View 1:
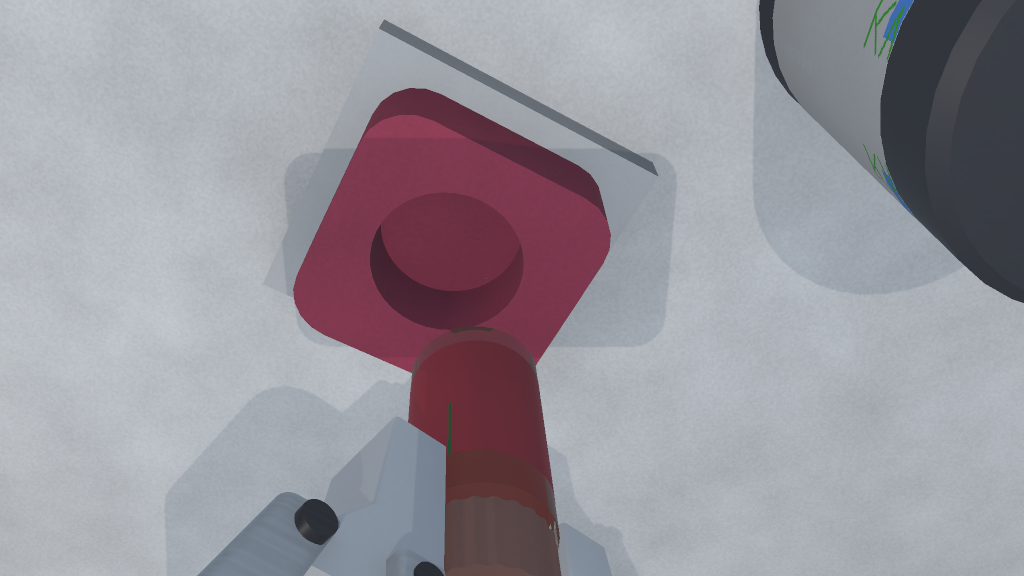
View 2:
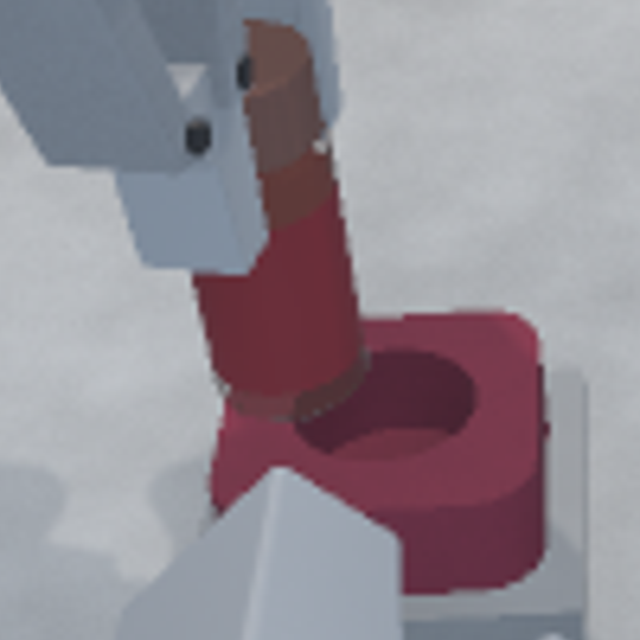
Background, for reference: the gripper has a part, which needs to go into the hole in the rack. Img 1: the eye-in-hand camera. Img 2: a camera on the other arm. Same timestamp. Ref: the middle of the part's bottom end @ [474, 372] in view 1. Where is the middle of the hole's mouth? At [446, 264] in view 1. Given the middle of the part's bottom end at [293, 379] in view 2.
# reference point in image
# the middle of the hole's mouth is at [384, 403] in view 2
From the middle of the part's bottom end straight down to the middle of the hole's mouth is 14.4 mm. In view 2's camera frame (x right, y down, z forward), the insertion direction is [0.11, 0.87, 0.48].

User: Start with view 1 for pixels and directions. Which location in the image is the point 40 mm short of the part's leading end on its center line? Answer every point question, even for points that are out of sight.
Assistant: [479, 531]
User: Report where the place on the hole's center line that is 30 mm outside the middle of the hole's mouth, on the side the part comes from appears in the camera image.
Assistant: [435, 347]
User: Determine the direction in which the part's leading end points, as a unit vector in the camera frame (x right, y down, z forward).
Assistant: [-0.05, -0.50, 0.86]
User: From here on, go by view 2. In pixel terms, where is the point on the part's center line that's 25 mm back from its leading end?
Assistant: [267, 245]
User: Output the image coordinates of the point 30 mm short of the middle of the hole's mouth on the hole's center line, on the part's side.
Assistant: [359, 244]
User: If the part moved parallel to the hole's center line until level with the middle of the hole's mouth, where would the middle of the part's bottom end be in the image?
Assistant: [307, 454]
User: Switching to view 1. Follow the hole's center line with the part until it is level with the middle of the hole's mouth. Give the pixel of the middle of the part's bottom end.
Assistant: [476, 332]
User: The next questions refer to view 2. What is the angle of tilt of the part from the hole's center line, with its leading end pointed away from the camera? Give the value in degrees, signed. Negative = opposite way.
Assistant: 3
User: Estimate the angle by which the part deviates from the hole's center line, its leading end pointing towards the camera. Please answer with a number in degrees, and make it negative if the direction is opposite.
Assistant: -3
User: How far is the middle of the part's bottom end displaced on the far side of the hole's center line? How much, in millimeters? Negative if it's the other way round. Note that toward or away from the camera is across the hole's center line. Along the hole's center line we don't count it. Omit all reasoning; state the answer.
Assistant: -9.8
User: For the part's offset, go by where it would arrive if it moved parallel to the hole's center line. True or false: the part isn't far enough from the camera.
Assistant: True
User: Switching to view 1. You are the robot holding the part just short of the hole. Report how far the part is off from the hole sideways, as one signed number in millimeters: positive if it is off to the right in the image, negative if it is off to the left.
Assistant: +7.1 mm
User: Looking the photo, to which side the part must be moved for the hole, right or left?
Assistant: Left
